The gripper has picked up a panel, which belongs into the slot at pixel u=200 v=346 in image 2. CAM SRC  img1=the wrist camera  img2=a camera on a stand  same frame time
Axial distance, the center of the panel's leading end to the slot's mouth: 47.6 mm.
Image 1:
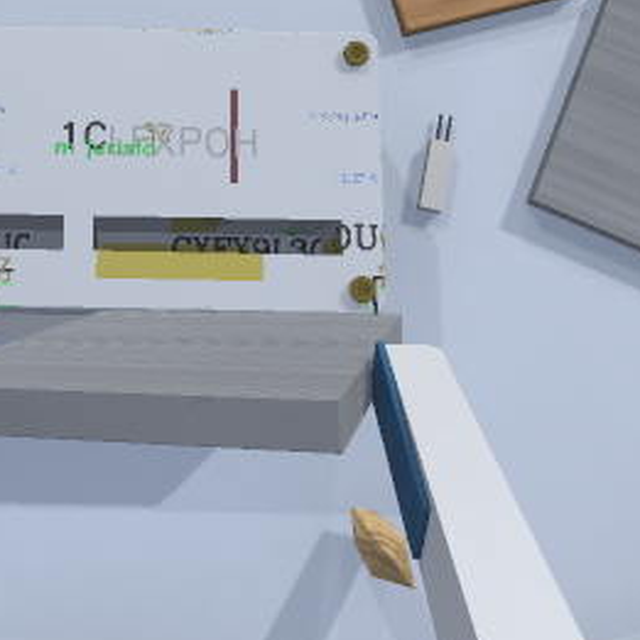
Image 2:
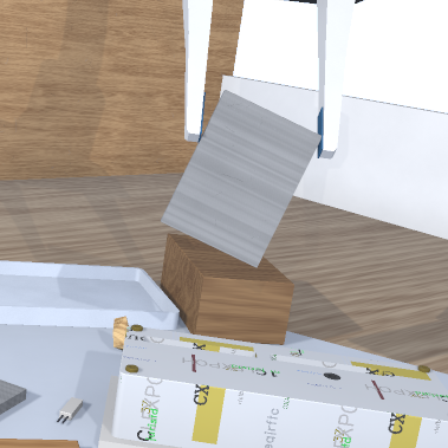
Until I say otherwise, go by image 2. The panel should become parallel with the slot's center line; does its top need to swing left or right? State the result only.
Left
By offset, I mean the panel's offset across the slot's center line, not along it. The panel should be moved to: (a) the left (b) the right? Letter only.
b
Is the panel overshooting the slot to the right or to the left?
left
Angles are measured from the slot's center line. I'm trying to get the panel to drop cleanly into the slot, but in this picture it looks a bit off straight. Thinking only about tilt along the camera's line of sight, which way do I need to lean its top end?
Toward the camera
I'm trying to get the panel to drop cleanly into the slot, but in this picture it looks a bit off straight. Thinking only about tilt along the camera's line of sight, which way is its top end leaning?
Away from the camera
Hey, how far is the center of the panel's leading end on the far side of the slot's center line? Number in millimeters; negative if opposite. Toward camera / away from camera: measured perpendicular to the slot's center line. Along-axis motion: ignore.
22.2
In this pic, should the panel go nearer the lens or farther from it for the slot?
Nearer
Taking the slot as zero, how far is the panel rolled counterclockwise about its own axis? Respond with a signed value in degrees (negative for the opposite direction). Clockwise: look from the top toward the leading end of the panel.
1
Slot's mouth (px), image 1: [217, 235]
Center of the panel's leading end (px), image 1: [247, 327]
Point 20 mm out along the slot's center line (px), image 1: [224, 224]
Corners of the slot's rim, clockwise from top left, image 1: [93, 215], [342, 220], [342, 255], [92, 250]
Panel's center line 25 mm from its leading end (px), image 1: [211, 349]
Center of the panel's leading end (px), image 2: [208, 244]
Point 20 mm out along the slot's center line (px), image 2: [205, 309]
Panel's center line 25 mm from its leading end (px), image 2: [229, 200]
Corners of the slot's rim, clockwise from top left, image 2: [144, 335], [255, 351], [257, 357], [143, 341]
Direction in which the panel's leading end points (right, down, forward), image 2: [-0.43, 0.90, 0.07]
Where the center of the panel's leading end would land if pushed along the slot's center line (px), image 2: [195, 330]
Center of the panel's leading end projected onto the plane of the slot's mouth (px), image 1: [226, 335]
